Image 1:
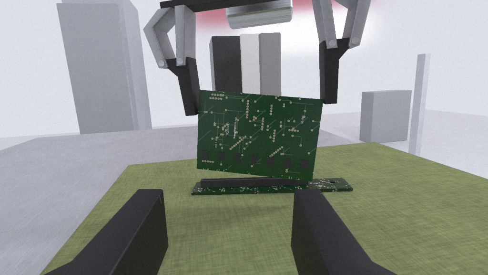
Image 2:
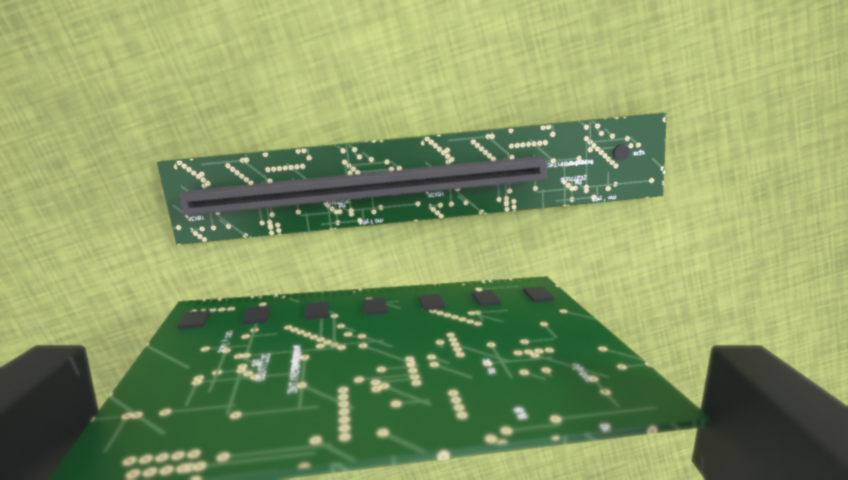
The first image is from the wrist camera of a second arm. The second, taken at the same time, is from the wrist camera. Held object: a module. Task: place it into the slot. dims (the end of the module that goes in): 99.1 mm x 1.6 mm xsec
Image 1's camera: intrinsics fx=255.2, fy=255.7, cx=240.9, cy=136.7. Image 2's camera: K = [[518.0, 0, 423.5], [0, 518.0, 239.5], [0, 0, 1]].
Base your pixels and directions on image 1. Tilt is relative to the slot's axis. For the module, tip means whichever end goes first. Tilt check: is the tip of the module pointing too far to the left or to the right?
left

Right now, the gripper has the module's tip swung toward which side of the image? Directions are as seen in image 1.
Left

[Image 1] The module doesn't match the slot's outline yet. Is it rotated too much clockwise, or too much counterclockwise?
It's rotated too much clockwise.

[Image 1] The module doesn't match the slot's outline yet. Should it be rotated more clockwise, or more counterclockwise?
It should be rotated more counterclockwise.

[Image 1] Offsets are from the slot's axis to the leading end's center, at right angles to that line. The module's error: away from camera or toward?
Toward the camera.

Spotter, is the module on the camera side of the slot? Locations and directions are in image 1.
Yes
